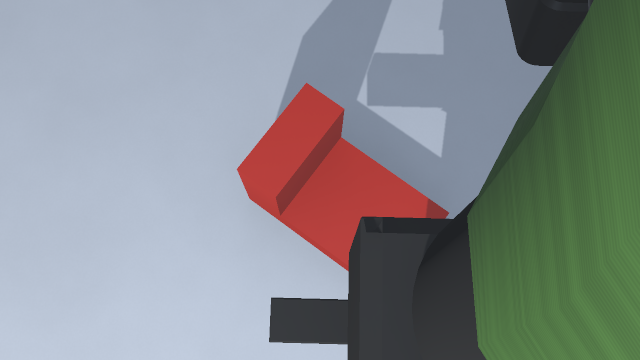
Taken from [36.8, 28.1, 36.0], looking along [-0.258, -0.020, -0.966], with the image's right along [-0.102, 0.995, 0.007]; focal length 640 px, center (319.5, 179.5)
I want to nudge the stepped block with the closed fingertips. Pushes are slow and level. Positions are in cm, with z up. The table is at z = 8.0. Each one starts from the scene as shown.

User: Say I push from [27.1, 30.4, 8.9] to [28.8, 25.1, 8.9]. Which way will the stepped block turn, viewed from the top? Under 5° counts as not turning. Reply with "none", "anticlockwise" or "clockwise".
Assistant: anticlockwise

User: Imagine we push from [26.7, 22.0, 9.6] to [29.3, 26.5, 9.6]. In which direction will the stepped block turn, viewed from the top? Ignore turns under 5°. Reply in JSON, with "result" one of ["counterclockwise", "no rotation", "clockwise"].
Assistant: {"result": "no rotation"}

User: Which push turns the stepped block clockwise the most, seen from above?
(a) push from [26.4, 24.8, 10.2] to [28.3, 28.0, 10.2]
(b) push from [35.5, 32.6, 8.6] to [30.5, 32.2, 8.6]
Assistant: (a)
